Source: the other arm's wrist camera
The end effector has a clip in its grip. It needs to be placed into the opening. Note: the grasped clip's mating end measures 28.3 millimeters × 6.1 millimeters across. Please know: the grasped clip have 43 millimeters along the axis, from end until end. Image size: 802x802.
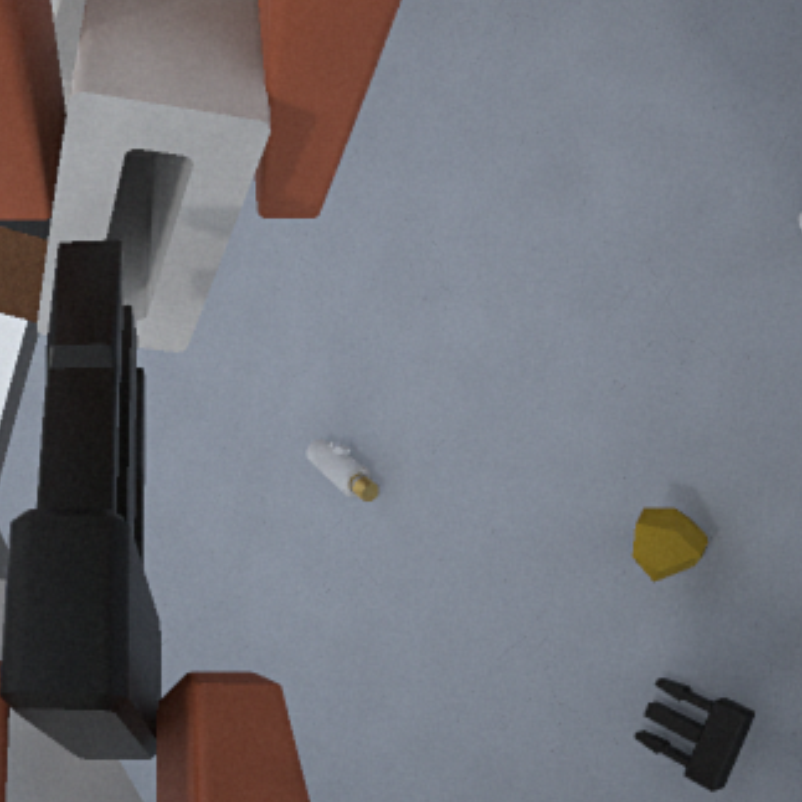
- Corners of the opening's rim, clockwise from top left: (126,146), (195,157), (145,321), (90,313)
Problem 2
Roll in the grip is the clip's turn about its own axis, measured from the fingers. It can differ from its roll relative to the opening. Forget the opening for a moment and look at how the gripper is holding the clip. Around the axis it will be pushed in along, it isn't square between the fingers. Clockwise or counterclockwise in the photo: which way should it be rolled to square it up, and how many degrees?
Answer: clockwise, 15 degrees
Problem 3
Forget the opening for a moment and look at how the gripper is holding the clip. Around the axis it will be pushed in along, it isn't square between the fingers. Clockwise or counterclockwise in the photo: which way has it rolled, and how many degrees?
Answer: counterclockwise, 15 degrees
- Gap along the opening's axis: 9 mm
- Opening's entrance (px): (136,244)
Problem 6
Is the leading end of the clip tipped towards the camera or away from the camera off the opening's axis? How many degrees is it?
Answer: 0 deg
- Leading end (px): (105,318)
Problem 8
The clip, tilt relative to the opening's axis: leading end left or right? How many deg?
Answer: Left, 1 deg
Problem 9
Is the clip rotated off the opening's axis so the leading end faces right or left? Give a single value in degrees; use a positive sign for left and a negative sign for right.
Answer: +1
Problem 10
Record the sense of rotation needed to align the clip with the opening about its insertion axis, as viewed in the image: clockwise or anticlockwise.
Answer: clockwise
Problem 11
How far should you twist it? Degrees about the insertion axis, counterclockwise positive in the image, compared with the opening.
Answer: -15
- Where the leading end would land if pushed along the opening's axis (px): (111,250)
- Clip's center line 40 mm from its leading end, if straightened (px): (81,710)
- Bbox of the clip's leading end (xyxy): [57, 239, 145, 381]
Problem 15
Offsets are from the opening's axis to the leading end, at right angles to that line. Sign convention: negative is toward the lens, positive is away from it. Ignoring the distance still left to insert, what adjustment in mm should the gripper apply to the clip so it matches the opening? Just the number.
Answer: -1
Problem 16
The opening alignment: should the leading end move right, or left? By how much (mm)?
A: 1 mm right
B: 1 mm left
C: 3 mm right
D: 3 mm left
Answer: C
